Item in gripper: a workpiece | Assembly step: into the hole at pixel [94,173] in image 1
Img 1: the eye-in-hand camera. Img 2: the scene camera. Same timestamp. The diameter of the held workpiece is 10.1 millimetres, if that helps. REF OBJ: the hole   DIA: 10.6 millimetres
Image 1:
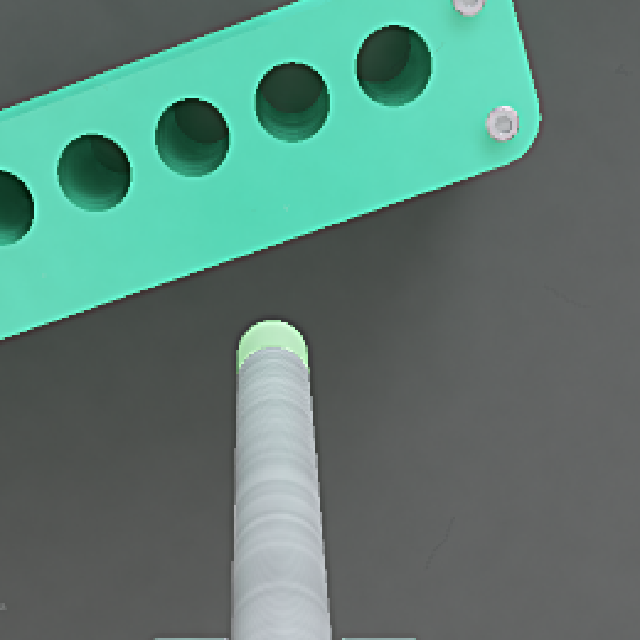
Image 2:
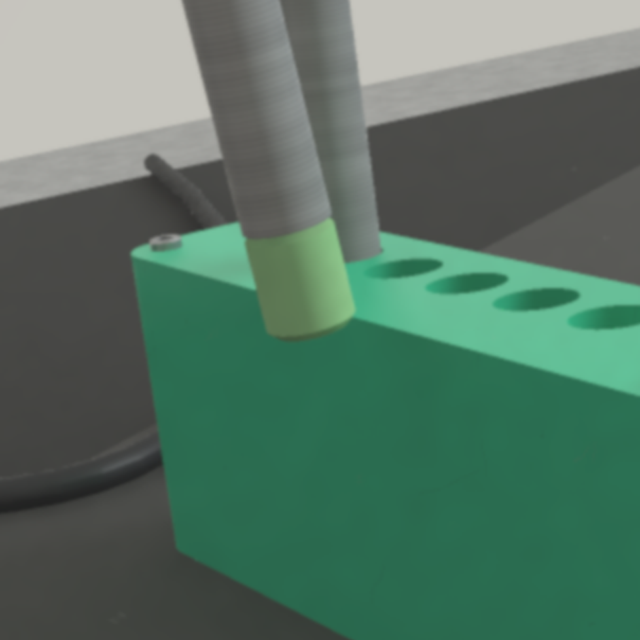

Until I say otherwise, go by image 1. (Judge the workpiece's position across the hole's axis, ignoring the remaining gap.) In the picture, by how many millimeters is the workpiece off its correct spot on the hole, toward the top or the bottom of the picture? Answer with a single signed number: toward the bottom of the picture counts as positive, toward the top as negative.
+24.5 mm
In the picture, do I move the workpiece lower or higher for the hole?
Move it higher in the picture.
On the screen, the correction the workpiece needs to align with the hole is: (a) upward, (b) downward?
(a) upward
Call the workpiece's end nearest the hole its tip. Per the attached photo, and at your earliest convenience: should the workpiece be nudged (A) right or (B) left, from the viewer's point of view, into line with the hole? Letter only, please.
B
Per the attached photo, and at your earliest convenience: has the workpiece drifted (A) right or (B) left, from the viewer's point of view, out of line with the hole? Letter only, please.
A
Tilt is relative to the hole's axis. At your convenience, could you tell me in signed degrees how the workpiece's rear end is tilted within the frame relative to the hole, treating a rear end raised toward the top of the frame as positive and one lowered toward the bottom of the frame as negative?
-6°
